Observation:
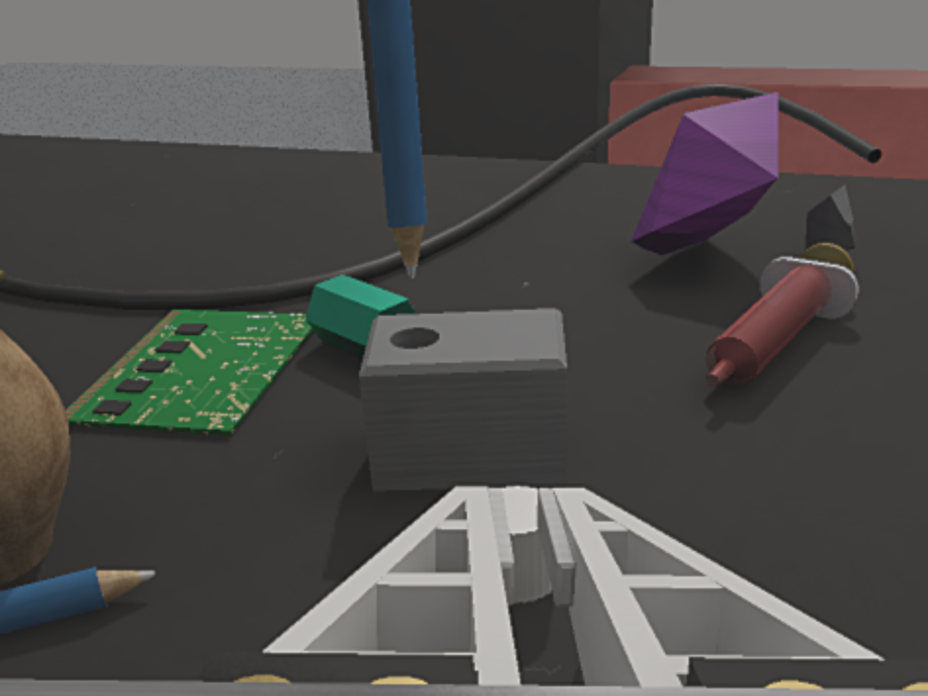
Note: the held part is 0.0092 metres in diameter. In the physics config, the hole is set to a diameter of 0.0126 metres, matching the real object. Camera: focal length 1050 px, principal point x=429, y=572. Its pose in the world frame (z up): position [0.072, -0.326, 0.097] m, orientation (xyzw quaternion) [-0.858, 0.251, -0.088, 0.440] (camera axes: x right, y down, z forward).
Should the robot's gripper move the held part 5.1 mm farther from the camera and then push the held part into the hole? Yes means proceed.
No. Swing the held part's upper end 14° closer to the camera, pivoting on its lower end. Then make that move, and push it straight in.
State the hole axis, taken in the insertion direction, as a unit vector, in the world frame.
[0.00, 0.00, -1.00]
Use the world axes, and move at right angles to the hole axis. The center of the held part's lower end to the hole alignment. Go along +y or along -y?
+y
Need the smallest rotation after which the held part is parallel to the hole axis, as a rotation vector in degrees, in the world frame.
[12, -6, 0]
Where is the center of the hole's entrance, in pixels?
x=414, y=338
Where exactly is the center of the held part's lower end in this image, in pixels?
x=412, y=278
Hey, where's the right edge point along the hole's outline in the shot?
x=439, y=336
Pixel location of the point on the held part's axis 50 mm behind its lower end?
x=392, y=41
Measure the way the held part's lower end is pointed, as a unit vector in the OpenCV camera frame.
[0.08, 0.92, 0.39]
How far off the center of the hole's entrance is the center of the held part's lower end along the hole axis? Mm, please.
17.4 mm
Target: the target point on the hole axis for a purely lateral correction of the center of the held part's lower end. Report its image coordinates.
x=409, y=270
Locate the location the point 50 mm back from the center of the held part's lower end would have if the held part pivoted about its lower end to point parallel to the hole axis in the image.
x=392, y=45
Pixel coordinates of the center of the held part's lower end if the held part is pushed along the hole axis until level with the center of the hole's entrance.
x=417, y=346
